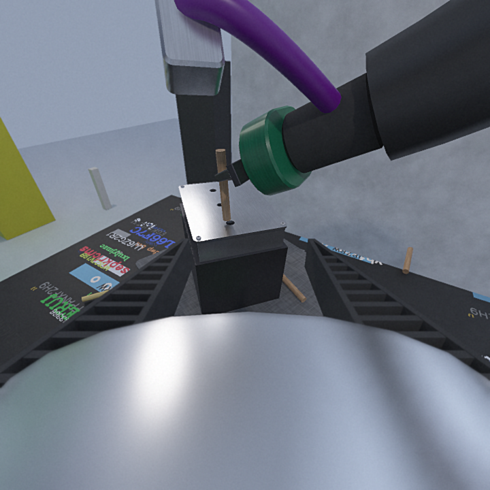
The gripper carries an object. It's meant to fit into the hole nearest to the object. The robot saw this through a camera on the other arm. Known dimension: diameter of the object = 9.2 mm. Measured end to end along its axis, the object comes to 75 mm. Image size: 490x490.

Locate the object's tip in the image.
(226, 219)
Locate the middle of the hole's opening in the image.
(230, 222)
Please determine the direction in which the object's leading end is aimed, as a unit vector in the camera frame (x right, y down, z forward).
[0.03, 0.79, 0.61]
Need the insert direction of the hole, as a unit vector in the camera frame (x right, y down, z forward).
[-0.03, 0.79, 0.61]
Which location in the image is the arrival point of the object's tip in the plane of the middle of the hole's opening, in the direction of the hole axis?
(227, 222)
